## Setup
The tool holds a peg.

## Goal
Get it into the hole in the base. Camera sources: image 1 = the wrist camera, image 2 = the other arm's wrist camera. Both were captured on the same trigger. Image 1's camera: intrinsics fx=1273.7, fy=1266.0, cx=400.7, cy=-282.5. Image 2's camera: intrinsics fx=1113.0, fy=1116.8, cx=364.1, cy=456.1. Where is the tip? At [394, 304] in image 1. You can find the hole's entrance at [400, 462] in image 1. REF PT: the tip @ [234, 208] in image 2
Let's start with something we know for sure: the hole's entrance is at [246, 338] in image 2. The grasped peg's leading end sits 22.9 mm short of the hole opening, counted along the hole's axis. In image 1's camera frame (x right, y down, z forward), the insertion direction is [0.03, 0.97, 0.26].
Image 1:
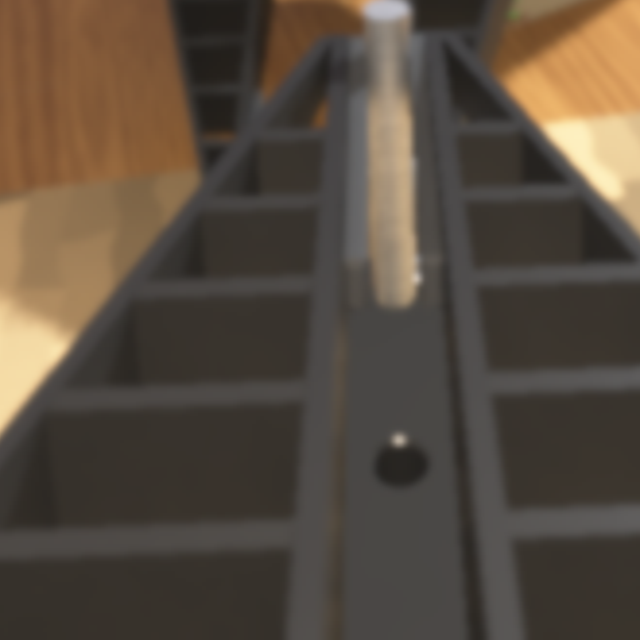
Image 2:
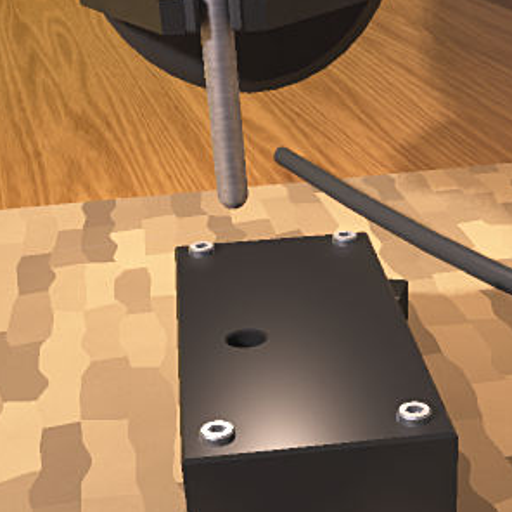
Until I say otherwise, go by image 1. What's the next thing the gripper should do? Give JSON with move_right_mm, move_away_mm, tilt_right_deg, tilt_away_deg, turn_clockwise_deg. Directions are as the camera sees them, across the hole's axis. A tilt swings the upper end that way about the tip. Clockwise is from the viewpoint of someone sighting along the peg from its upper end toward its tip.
{"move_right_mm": -0.1, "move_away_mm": 0.2, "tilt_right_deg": 0, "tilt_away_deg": 0, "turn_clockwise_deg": 0}

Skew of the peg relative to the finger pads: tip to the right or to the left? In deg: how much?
0°

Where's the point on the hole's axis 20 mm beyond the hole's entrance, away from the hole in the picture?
[394, 324]

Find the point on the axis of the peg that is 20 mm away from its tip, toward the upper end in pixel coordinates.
[390, 154]

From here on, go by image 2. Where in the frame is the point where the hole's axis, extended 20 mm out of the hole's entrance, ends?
[236, 226]

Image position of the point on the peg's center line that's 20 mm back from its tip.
[221, 80]

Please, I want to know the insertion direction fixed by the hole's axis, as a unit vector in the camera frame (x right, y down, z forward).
[0.02, 0.85, 0.53]

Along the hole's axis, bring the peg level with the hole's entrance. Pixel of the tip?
[245, 337]

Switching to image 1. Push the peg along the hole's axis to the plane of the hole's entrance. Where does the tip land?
[400, 463]
